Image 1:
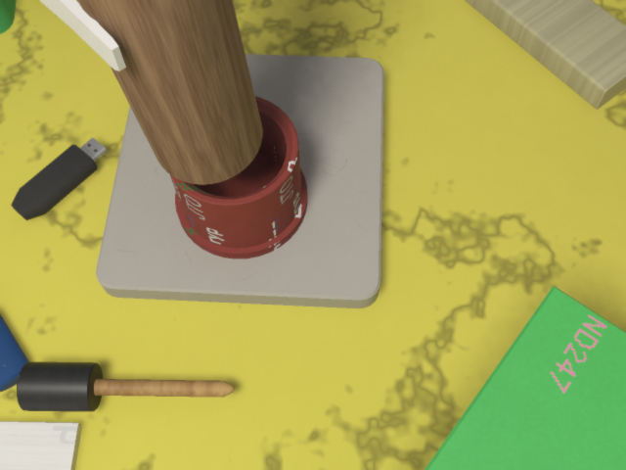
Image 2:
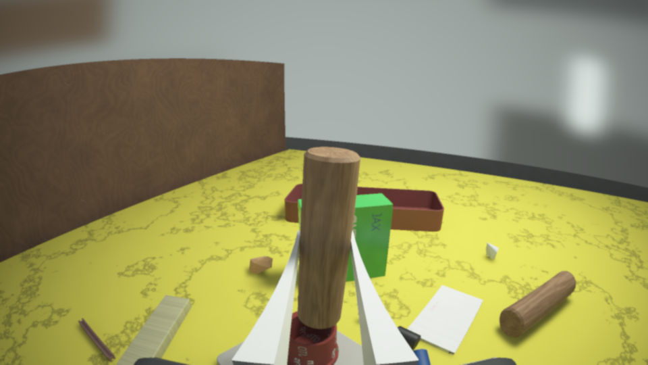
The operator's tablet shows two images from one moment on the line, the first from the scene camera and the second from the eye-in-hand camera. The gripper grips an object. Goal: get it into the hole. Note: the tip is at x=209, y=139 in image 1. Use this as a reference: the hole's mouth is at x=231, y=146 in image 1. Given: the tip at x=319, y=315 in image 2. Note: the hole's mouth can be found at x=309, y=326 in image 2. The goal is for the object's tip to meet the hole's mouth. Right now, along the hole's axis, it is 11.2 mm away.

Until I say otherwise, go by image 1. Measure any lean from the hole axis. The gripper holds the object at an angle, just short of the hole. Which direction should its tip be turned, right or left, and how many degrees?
Left, 3.4 degrees
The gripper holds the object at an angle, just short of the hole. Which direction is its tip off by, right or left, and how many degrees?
Right, 3.4 degrees
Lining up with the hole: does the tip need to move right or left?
Right
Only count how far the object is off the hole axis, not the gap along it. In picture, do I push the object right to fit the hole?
Yes
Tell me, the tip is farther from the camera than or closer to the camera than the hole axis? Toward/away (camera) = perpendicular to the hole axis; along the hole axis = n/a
Closer
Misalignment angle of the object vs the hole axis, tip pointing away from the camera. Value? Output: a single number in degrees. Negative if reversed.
2.3
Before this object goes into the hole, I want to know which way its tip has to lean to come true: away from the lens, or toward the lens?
Toward the lens
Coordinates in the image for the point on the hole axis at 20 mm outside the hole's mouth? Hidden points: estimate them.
x=223, y=106
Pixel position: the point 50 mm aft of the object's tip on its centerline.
x=167, y=25
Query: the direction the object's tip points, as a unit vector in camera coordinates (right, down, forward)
[0.07, 0.41, 0.91]
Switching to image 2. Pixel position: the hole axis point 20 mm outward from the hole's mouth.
x=308, y=307
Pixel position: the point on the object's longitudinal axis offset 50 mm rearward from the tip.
x=323, y=259
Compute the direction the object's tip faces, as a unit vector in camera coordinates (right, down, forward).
[-0.07, 0.95, 0.30]
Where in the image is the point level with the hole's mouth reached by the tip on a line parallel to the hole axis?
x=319, y=325
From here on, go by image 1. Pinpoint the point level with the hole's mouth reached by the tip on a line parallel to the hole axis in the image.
x=214, y=160
